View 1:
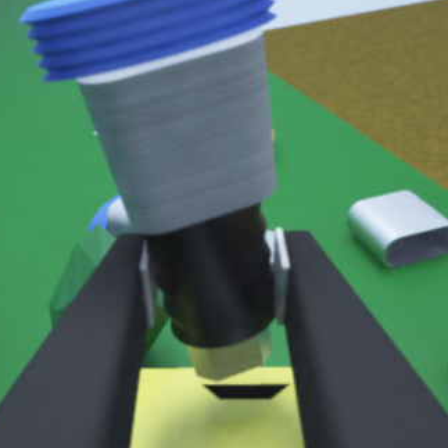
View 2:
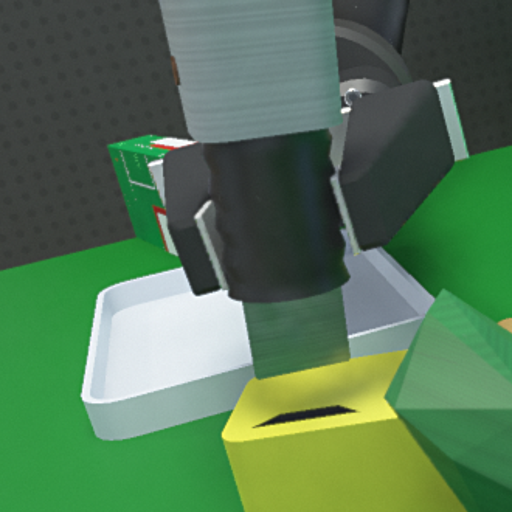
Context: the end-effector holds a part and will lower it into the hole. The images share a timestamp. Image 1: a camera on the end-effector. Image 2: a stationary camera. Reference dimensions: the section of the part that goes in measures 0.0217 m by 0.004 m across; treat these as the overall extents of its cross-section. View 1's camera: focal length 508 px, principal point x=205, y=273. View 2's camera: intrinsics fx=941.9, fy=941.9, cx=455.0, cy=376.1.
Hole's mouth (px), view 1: x=245, y=391
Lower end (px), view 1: x=237, y=369
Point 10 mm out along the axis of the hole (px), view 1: x=243, y=367
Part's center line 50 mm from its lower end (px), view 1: x=198, y=203
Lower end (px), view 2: x=302, y=367
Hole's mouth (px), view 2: x=307, y=414
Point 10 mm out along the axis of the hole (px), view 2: x=296, y=375
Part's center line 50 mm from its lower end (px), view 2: x=267, y=142
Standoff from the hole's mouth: 11.0 mm
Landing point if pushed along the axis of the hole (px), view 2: x=313, y=410
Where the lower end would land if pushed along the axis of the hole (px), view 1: x=240, y=396
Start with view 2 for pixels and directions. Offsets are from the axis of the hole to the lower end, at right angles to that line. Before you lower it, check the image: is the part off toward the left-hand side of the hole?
No
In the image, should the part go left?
Yes
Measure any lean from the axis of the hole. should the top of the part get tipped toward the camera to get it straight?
no
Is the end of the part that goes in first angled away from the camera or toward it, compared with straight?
away
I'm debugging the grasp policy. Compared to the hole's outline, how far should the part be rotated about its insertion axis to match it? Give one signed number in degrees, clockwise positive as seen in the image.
21°
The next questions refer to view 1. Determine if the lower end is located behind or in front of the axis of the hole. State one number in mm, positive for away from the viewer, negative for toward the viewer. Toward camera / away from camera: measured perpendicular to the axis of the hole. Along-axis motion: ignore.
-1.4
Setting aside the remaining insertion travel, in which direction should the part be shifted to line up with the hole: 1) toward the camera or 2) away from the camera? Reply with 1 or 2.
2
